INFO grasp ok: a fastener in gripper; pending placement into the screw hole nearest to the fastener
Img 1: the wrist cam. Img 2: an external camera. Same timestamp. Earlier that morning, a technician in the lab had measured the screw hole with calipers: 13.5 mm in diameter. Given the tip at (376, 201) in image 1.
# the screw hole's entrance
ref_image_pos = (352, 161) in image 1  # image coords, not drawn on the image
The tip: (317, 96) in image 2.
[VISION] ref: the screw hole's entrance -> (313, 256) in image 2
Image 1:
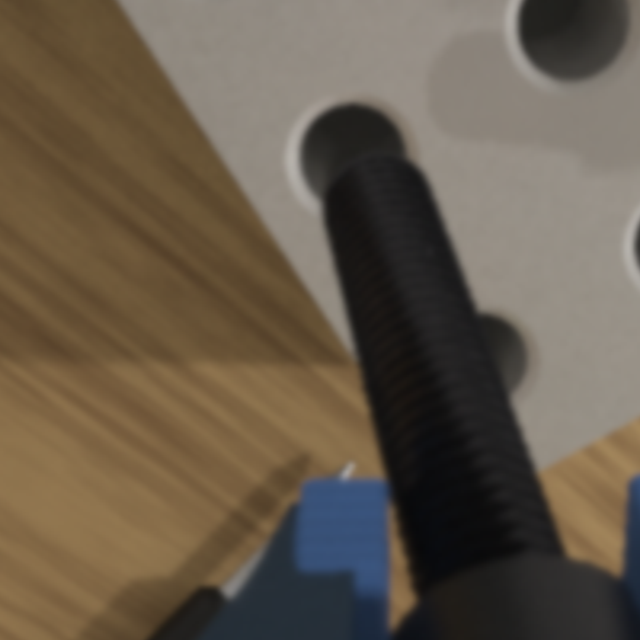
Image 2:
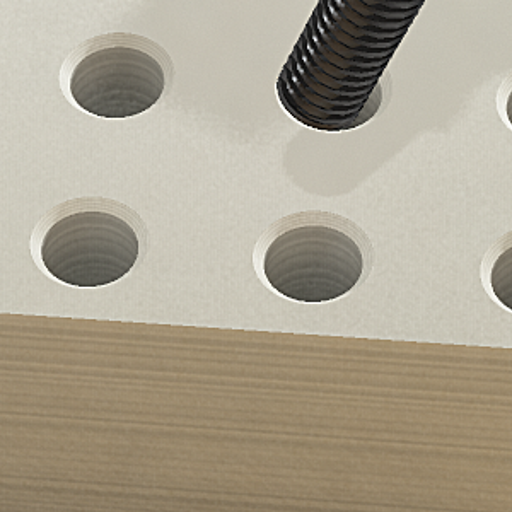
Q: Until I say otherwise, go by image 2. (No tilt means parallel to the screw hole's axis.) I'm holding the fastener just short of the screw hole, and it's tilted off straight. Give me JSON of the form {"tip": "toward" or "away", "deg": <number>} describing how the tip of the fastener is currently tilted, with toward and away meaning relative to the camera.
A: {"tip": "away", "deg": 3}
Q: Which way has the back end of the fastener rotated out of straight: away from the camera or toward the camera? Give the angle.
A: Toward the camera, 3°
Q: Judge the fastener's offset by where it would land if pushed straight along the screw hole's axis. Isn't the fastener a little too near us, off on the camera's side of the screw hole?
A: No
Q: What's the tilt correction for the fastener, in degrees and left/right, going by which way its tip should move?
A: 19° right
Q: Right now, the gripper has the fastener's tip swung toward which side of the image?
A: Left
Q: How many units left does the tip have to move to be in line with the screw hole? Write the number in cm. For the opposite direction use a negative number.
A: 0.03
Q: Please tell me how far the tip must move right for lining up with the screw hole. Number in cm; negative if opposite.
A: -0.03
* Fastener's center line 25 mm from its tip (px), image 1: (420, 345)
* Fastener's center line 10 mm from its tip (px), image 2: (344, 49)
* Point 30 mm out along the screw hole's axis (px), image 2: (315, 109)
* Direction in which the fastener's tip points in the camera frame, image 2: [-0.23, 0.48, 0.85]
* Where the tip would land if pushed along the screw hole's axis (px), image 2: (315, 237)
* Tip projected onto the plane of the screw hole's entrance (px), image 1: (377, 146)
